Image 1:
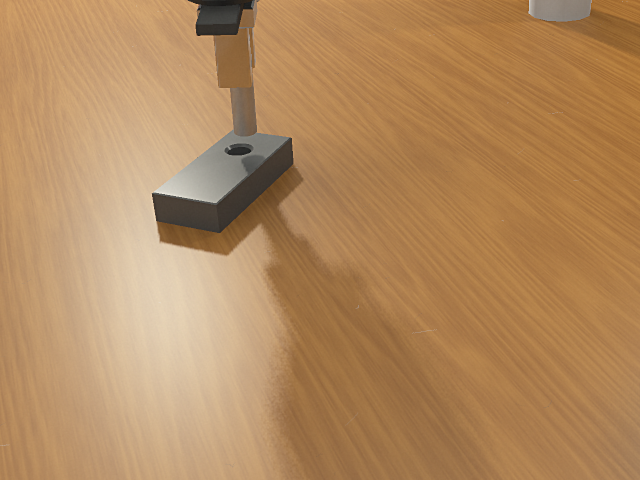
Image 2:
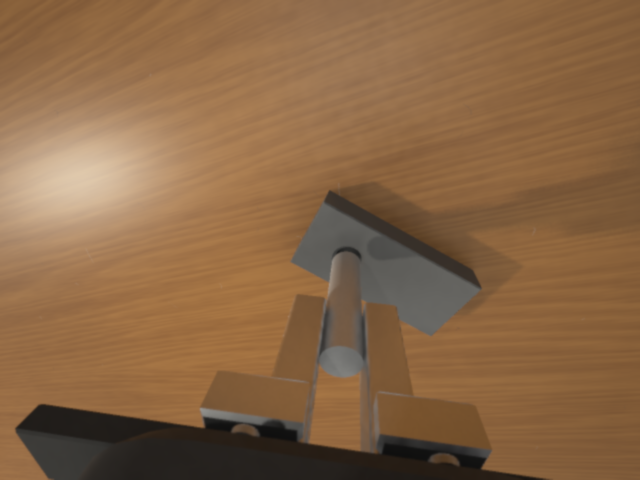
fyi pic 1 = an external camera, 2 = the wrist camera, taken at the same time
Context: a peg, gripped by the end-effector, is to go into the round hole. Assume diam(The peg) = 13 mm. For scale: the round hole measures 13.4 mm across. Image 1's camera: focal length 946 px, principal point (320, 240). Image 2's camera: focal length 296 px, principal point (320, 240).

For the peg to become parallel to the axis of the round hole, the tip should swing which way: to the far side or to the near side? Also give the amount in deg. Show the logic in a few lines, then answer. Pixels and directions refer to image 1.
Tip at (245, 131)
20 mm back along its center line: (242, 98)
If it were straight, that would be at (242, 97)
The difference has a component of 0.9 px to the near side
At about 0.67 px/mm, that's 0.9 / 0.67 = 1.3 mm
Its back end leans asin(1.3 / 20) = 4° that way, so its tip points to the far side
Final answer: 4° to the near side
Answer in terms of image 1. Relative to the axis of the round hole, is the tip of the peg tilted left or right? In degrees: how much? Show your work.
Tip at (245, 131)
20 mm back along its center line: (242, 98)
If it were straight, that would be at (242, 97)
The difference has a component of 0.5 px right
At about 1.83 px/mm, that's 0.5 / 1.83 = 0.3 mm
Its back end leans asin(0.3 / 20) = 1° that way, so its tip points left
Final answer: 1° left
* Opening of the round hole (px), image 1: (239, 149)
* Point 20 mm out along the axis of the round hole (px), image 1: (235, 116)
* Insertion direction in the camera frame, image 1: [0.05, 0.86, 0.50]
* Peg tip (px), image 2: (346, 264)
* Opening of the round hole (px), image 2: (348, 260)
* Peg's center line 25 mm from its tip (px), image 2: (344, 298)
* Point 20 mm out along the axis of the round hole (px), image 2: (343, 284)
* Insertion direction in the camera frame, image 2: [0.17, -0.47, 0.87]
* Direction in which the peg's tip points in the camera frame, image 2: [0.11, -0.45, 0.88]
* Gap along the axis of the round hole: 10.8 mm
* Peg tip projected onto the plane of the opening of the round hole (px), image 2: (348, 252)
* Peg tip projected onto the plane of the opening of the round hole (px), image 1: (247, 148)
